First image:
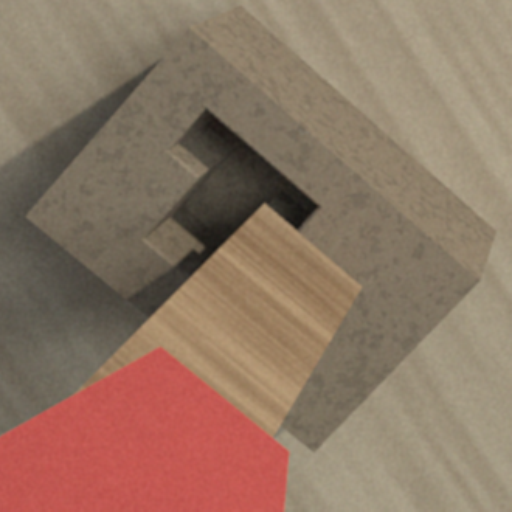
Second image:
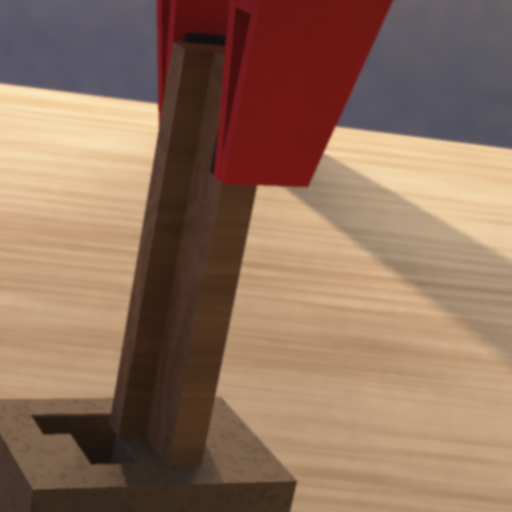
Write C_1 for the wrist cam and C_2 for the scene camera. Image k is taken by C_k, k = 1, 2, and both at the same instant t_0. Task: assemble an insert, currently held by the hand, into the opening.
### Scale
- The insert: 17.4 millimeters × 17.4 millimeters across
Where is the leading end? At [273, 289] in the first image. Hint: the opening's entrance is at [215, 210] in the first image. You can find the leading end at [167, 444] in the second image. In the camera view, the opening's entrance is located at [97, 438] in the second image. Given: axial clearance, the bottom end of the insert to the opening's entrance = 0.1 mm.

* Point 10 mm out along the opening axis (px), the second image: [105, 389]
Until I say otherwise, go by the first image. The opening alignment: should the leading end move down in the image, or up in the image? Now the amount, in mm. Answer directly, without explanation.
Up, 11.3 mm
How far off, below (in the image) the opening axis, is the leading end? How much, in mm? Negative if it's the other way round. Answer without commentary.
11.3
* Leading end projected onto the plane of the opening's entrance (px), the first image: [273, 288]
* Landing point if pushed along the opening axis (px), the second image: [167, 444]
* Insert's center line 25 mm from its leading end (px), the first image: [215, 362]
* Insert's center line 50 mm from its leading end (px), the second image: [215, 189]
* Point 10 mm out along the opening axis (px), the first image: [190, 232]
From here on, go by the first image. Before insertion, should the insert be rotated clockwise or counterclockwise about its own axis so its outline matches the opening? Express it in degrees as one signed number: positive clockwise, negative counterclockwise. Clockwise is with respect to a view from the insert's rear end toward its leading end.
0
